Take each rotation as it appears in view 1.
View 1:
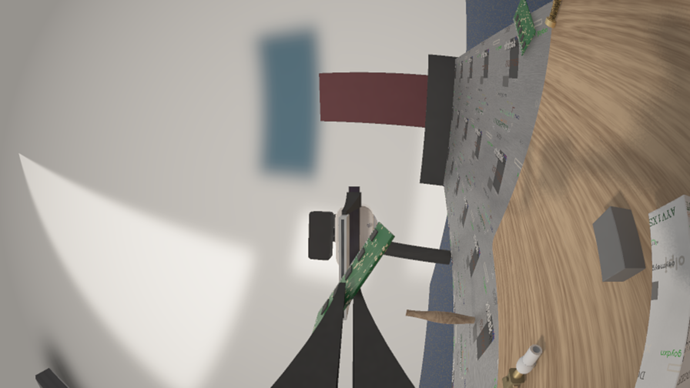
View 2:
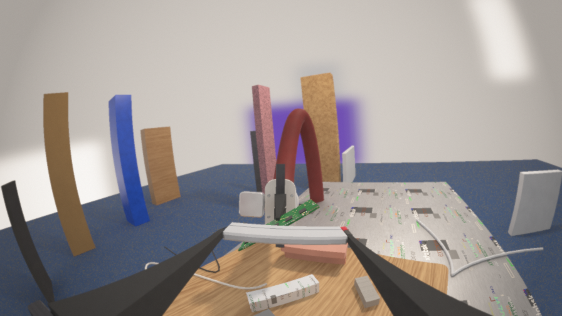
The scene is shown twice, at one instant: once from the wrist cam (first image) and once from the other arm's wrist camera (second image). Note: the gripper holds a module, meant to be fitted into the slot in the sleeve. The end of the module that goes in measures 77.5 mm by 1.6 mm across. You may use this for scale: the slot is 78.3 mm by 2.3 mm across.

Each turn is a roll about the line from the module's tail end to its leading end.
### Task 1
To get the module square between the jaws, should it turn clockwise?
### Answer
No
